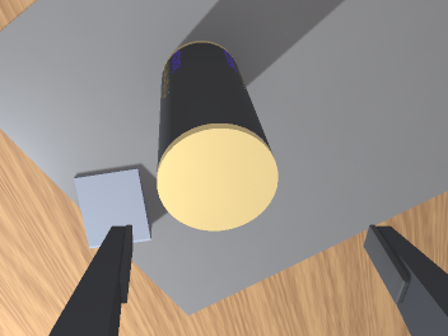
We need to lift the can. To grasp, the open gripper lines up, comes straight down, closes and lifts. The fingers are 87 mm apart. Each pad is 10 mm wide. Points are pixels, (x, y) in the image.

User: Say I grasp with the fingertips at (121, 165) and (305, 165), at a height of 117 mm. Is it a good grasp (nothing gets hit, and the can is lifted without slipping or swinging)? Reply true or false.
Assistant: true
